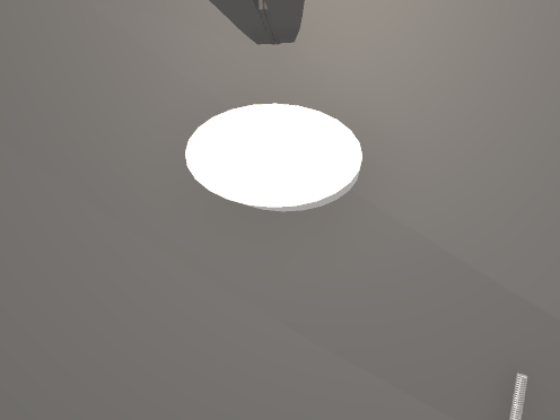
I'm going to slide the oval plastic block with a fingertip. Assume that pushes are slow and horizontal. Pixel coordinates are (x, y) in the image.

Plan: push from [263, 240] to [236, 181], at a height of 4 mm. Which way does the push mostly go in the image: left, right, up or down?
up

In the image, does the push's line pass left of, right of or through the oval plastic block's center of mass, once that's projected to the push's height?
Left of it

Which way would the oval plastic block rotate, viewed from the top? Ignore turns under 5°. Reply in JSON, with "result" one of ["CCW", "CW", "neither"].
{"result": "CW"}
